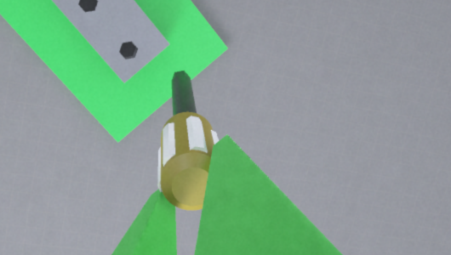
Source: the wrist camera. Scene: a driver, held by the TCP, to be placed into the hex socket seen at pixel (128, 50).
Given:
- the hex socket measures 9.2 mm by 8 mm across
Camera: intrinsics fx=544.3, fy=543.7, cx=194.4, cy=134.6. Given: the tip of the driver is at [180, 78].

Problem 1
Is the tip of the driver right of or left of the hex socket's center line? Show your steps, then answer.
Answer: Tip at [180, 78], hex socket at [128, 50]
Gap along the axis ≈ 18.3 mm
Pushed straight in, it lands at [174, 74]
Its miss has a component of 45.1 px right
Scale that way ≈ 2.05 px/mm
Offset = 45.1 / 2.05 = 22.0 mm
Answer: Right
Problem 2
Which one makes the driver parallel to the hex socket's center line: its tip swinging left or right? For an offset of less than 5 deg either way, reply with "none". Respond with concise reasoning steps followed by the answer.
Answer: Tip at [180, 78]
50 mm back along its center line: [184, 113]
If it were straight, that would be at [204, 95]
The difference has a component of 19.3 px left
At about 2.62 px/mm, that's 19.3 / 2.62 = 7.4 mm
Its back end leans asin(7.4 / 50) = 9° that way, so its tip points right
Answer: Left
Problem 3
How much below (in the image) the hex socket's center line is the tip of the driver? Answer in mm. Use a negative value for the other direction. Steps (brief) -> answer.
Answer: Tip at [180, 78], hex socket at [128, 50]
Gap along the axis ≈ 18.3 mm
Pushed straight in, it lands at [174, 74]
Its miss has a component of 24.8 px down in the image
Scale that way ≈ 2.06 px/mm
Offset = 24.8 / 2.06 = 12.0 mm
Answer: 12.0
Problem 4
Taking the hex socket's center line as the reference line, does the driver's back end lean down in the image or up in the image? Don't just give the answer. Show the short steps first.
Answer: Tip at [180, 78]
50 mm back along its center line: [184, 113]
If it were straight, that would be at [204, 95]
The difference has a component of 17.2 px down in the image
At about 2.64 px/mm, that's 17.2 / 2.64 = 6.5 mm
Its back end leans asin(6.5 / 50) = 7° that way, so its tip points up in the image
Answer: Down
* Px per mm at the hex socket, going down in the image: 2.1
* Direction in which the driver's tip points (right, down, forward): [-0.05, -0.35, 0.93]
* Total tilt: 11 deg
